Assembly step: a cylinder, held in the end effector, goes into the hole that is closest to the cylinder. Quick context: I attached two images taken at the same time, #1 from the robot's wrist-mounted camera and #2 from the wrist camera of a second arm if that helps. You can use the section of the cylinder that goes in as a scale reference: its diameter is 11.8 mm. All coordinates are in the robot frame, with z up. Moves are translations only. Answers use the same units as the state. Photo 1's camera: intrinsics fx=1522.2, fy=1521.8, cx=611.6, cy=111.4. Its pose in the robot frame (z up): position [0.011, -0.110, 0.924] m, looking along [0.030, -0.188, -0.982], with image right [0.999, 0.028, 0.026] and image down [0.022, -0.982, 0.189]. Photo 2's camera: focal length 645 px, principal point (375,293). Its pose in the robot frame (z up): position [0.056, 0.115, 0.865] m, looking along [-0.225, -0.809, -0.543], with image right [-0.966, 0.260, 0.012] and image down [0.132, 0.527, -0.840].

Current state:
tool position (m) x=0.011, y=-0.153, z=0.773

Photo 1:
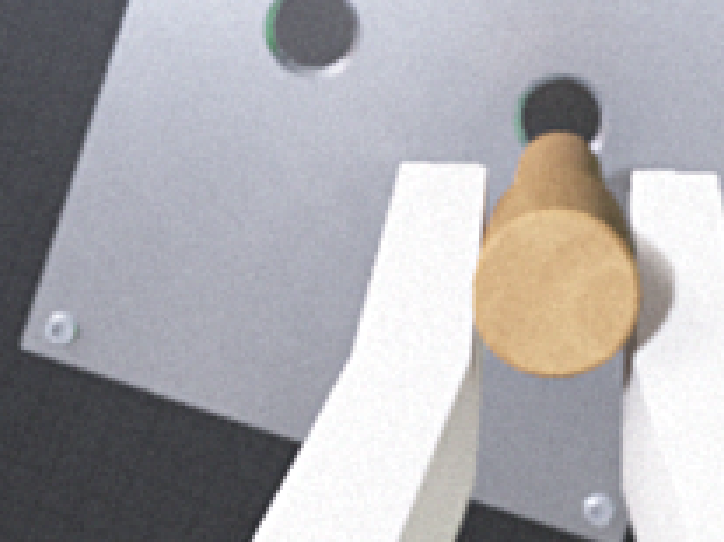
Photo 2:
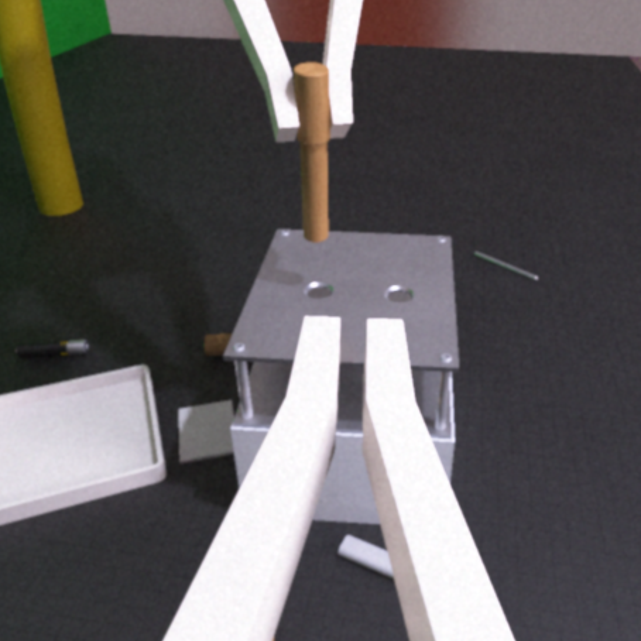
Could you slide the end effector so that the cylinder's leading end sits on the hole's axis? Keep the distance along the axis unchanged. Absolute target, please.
x=0.011, y=-0.151, z=0.773
